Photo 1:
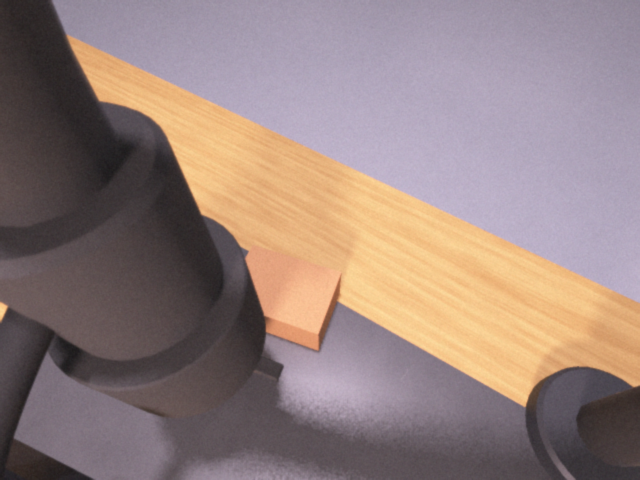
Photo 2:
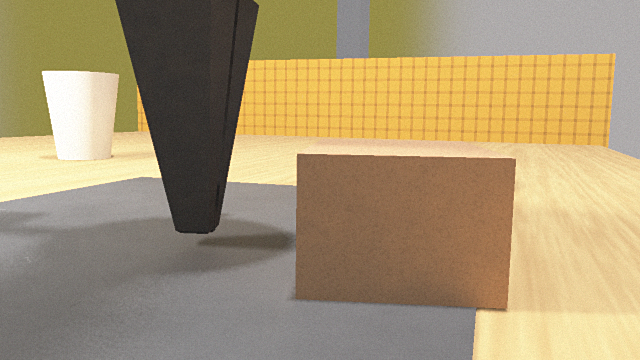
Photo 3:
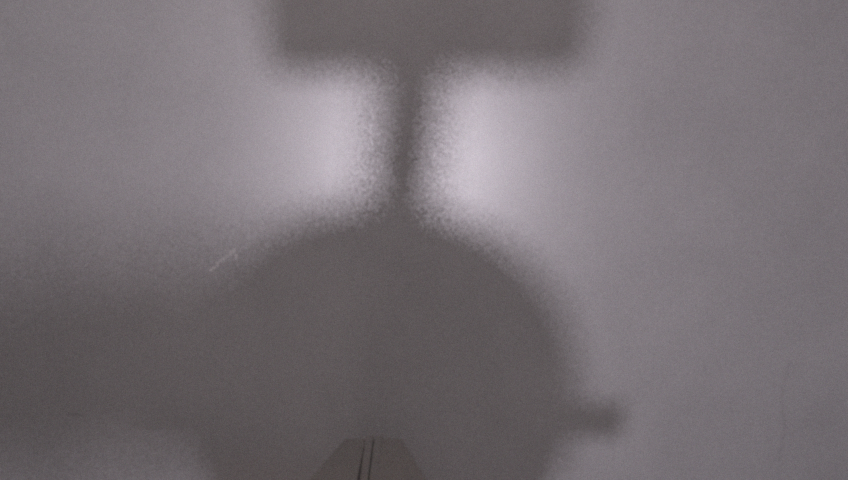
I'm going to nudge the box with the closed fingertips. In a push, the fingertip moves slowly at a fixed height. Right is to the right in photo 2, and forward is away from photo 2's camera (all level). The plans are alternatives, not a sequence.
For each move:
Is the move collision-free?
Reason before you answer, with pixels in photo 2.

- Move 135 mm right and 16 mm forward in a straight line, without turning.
Path of the gripper's tip: [197, 231] to [536, 227]
Height above the table: 4 mm to 4 mm
After 36 mm, a finger hits the box at [323, 138].
Answer: No.

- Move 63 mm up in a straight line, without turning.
Path of the gripper's tip: [197, 231] to [195, 60]
Height above the table: 4 mm to 68 mm
Nothing is in the way.
Answer: Yes.

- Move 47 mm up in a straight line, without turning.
Path of the gripper's tip: [197, 231] to [196, 104]
Height above the table: 4 mm to 52 mm
Nothing is in the way.
Answer: Yes.

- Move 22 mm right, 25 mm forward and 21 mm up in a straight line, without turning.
Path of the gripper's tip: [197, 231] to [262, 170]
Height above the table: 4 mm to 25 mm
Nothing is in the way.
Answer: Yes.
